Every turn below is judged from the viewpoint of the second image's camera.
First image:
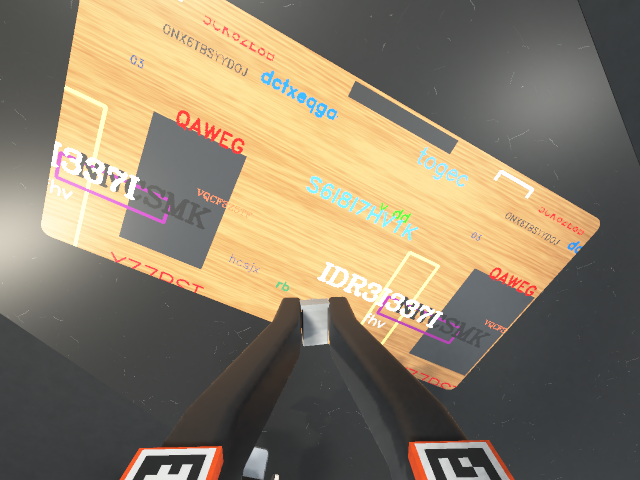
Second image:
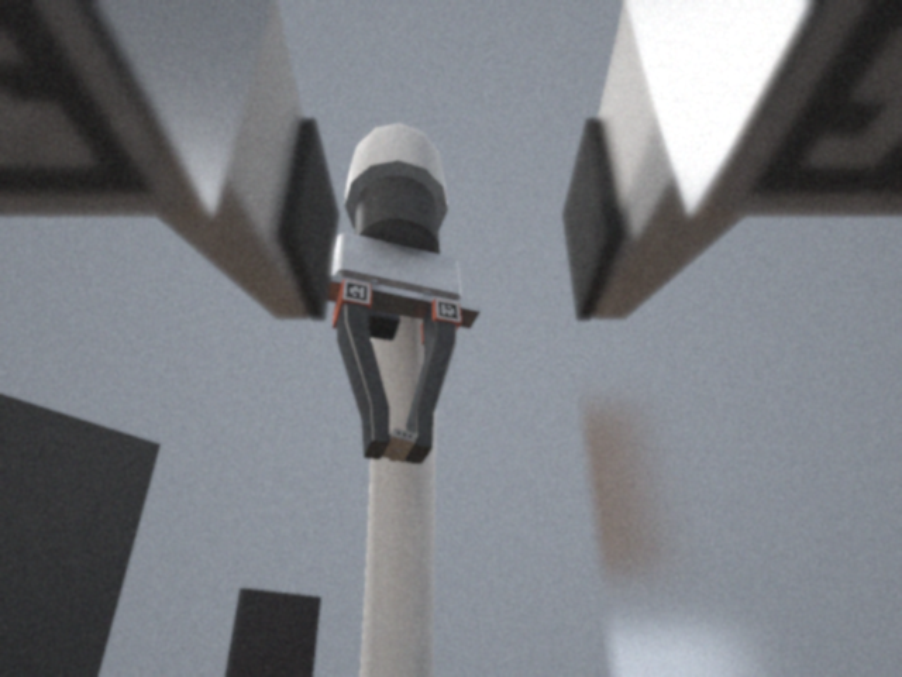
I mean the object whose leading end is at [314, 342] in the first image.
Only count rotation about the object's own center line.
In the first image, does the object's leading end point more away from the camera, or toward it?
away
